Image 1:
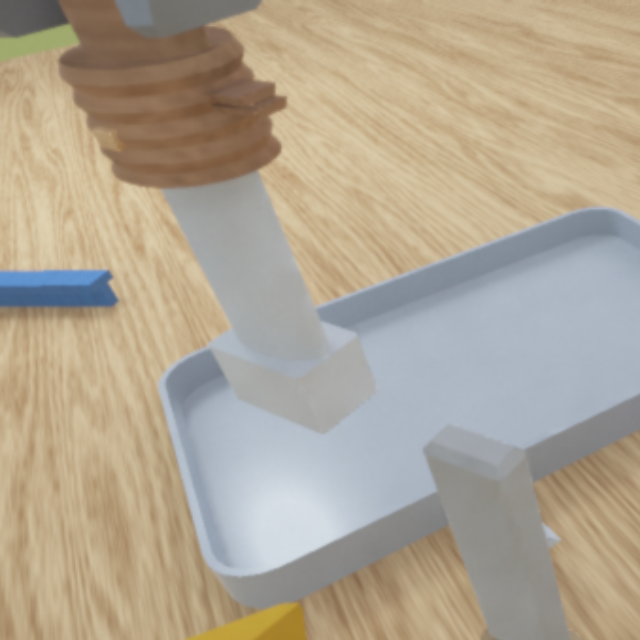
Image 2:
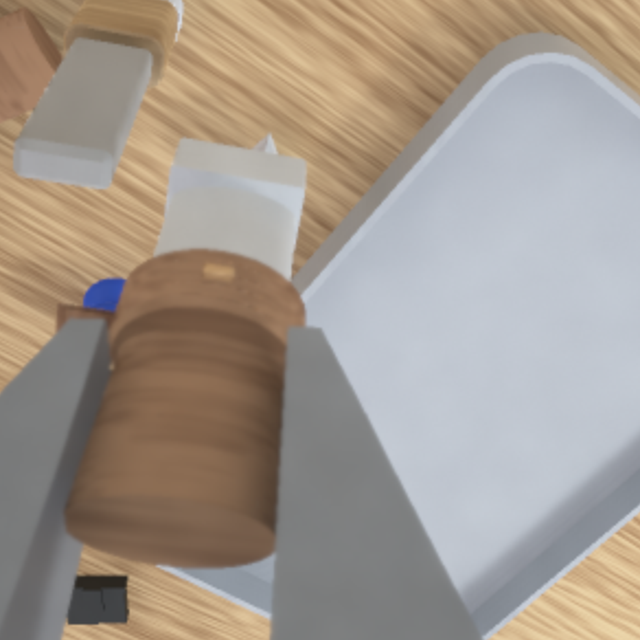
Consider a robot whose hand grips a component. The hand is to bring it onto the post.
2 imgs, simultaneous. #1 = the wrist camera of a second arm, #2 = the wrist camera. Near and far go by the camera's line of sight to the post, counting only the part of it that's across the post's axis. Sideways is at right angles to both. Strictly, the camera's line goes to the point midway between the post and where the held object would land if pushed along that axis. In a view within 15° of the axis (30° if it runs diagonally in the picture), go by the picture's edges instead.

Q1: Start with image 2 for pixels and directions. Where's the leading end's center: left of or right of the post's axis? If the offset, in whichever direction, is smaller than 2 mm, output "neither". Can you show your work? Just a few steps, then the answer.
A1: Leading end at [239, 181], post at [61, 167]
Gap along the axis ≈ 3.9 mm
Pushed straight on, it lands at [240, 171]
Its miss has a component of 172.6 px right
Scale that way ≈ 5.7 px/mm
Offset = 172.6 / 5.7 = 30.3 mm
Final answer: right

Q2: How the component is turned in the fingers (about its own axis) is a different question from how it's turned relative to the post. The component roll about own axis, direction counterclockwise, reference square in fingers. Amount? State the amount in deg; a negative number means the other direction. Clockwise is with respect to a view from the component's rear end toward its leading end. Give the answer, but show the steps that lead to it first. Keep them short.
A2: Across its leading end, its midline runs from [175, 169] to [301, 191]
Square in the fingers, that would run from [175, 177] to [302, 184]
So it's rolled about 8° clockwise
Final answer: -8

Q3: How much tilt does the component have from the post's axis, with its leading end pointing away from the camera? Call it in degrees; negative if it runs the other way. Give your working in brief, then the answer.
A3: If it were straight, the component would be seen about 27° from end-on
It's seen about 27° from end-on
Its rear end leans 27 - 27 = 0°
Final answer: 0

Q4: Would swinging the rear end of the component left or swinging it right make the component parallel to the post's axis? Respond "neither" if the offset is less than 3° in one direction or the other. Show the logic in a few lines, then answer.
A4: Leading end at [239, 181]
50 mm back along its center line: [208, 340]
If it were straight, that would be at [215, 343]
The difference has a component of 7.7 px left
At about 7.25 px/mm, that's 7.7 / 7.25 = 1.1 mm
Its rear end leans asin(1.1 / 50) = 1° that way, so its leading end points right
Final answer: neither
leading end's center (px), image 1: [307, 394]
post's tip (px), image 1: [471, 443]
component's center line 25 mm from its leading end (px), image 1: [247, 265]
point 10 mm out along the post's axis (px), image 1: [456, 395]
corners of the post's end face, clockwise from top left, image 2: [21, 149], [102, 162], [100, 185], [20, 173]
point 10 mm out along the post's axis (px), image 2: [49, 193]
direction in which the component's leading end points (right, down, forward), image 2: [-0.04, -0.52, 0.85]
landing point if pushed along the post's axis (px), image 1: [316, 412]
